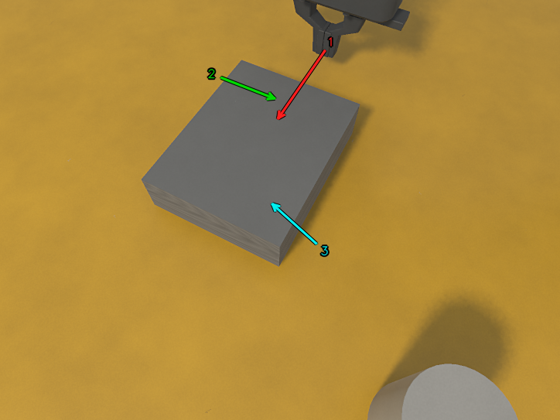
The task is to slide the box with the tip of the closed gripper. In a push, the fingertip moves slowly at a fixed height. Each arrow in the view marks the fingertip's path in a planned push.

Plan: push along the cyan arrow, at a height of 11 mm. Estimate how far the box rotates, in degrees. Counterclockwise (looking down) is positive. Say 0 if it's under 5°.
-12
